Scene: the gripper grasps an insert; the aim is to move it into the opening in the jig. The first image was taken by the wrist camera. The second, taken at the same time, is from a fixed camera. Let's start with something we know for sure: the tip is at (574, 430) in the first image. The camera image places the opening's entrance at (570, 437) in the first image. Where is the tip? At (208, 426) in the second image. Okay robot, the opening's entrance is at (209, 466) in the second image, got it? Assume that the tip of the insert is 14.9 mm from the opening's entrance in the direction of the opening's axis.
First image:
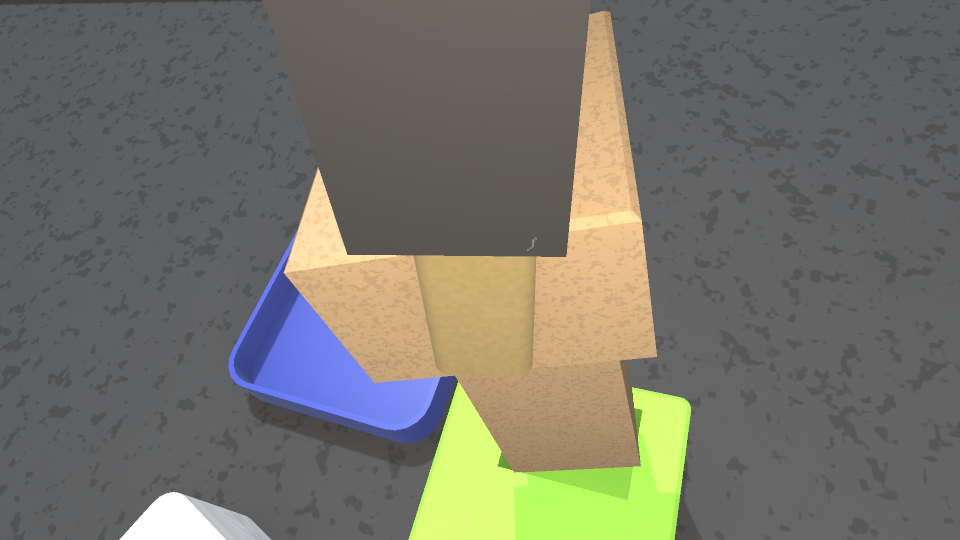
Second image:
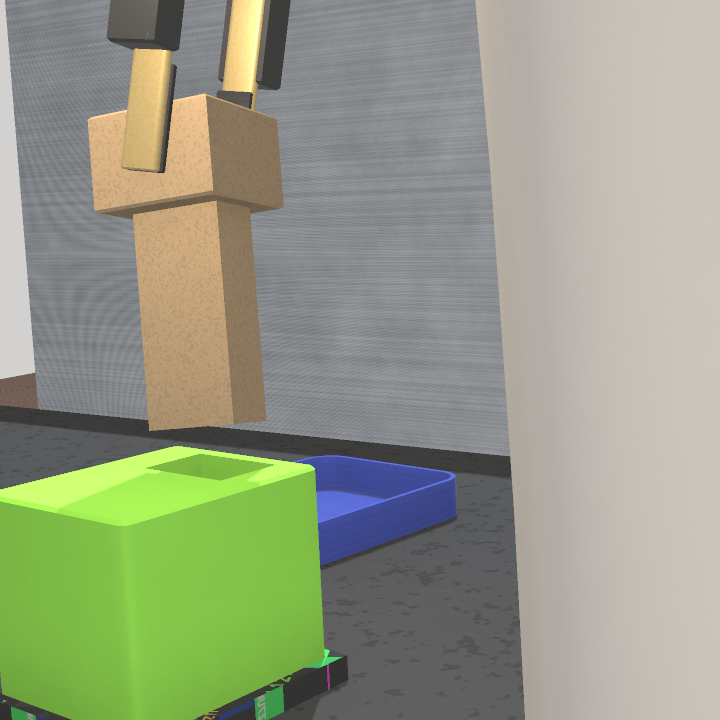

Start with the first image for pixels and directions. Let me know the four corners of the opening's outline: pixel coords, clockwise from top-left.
(519, 383), (642, 409), (627, 500), (497, 466)
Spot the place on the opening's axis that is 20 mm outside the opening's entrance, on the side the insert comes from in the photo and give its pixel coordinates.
(566, 417)
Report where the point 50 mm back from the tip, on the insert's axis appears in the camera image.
(538, 334)
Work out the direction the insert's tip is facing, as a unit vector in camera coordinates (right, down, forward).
[0.27, 0.62, 0.74]
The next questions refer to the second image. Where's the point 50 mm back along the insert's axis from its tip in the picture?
(197, 282)
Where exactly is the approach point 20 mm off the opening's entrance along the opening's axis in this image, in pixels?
(206, 410)
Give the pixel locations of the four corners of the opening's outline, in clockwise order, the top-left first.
(143, 468), (200, 453), (276, 464), (220, 480)
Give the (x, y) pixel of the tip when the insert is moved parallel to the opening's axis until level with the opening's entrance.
(210, 468)
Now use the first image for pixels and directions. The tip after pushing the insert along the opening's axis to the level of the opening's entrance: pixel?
(576, 444)
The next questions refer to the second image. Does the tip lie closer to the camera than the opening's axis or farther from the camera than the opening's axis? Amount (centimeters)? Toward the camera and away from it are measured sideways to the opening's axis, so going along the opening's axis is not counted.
Closer, 0.3 cm
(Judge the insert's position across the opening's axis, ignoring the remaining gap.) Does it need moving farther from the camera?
Yes.
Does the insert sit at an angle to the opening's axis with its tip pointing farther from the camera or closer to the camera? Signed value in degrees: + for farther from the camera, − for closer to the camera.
-10
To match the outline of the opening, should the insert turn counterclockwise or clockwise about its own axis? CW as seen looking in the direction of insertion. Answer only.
Clockwise
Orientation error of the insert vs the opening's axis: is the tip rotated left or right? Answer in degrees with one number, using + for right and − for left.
1
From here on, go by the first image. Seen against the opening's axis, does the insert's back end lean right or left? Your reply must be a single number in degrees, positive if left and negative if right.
5
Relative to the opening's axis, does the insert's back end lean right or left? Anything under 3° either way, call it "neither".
Left
